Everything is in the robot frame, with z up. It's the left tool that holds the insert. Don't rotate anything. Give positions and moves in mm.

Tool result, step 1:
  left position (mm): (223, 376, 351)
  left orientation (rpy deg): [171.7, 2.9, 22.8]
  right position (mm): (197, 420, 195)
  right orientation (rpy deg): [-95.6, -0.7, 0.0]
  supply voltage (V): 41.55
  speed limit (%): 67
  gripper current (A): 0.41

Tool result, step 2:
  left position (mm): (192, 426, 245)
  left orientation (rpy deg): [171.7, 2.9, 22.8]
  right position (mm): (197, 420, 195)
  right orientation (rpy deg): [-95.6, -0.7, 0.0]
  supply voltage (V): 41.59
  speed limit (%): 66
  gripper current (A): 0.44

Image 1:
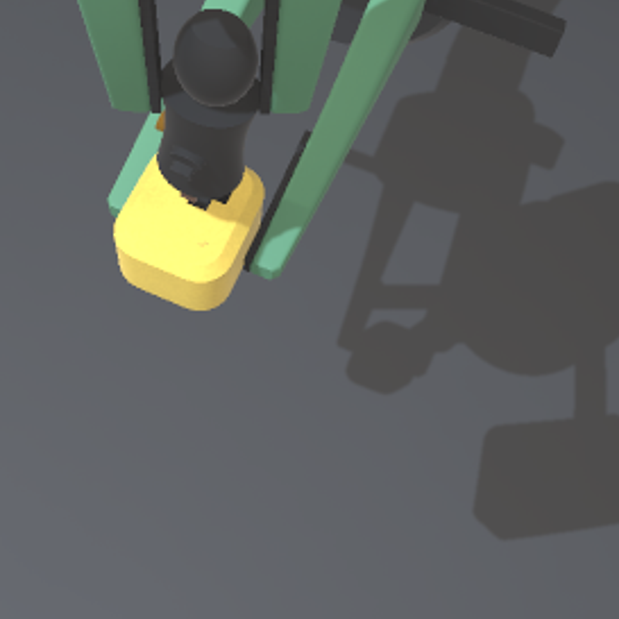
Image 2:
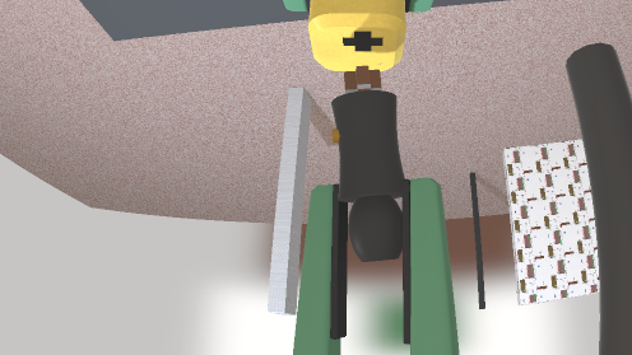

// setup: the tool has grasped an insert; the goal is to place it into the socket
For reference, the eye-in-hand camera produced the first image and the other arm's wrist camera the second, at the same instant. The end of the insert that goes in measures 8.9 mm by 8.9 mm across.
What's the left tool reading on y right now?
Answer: 426
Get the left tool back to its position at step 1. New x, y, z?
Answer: (223, 376, 351)
